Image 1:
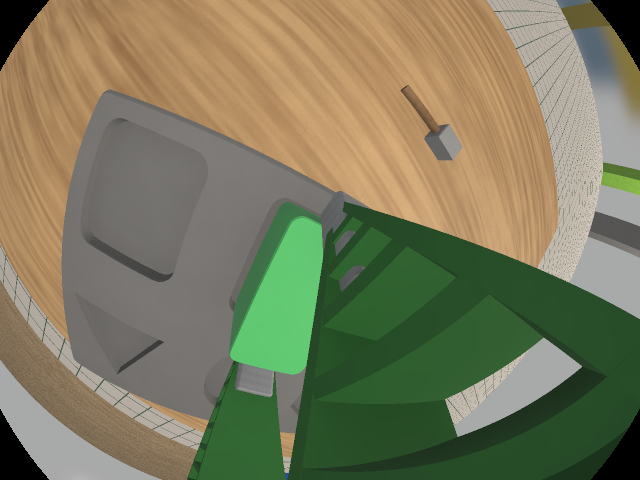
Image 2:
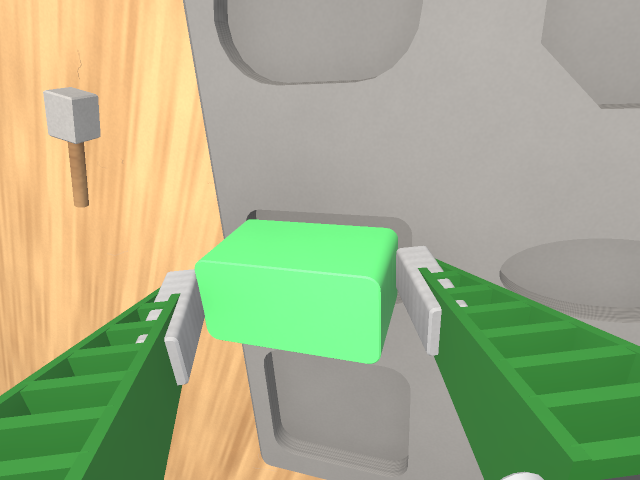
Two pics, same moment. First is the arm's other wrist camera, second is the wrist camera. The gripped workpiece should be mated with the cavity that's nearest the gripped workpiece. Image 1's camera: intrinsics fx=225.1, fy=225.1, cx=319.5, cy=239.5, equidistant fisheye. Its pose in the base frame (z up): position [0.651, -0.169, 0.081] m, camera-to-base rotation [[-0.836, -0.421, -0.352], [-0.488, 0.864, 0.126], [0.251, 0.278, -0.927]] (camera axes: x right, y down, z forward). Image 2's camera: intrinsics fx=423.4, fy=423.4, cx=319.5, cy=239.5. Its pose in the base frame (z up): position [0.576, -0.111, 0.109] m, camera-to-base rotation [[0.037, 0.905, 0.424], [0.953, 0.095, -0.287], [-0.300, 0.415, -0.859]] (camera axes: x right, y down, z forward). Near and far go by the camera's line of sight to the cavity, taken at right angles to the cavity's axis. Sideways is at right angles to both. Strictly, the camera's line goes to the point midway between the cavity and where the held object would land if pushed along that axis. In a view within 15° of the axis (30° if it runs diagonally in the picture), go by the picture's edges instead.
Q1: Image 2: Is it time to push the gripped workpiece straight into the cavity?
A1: Yes. It's lined up and straight, so slide it straight in.

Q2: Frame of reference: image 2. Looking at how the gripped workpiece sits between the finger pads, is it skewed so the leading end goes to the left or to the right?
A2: right
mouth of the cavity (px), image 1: [281, 270]
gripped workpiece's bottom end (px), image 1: [284, 270]
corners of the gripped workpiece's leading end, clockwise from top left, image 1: [283, 198], [342, 228], [287, 327], [232, 309]
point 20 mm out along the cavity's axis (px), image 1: [289, 299]
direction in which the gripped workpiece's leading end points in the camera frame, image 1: [-0.25, -0.28, 0.93]
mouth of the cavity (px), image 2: [325, 256]
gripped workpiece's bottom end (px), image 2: [318, 260]
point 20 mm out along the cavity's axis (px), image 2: [301, 294]
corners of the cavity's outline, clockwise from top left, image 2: [243, 208], [412, 218], [409, 306], [255, 288]
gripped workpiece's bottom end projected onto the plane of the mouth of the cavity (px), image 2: [321, 255]
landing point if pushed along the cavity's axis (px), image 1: [283, 267]

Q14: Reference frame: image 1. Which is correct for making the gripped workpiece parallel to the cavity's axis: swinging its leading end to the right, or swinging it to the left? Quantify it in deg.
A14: 0°
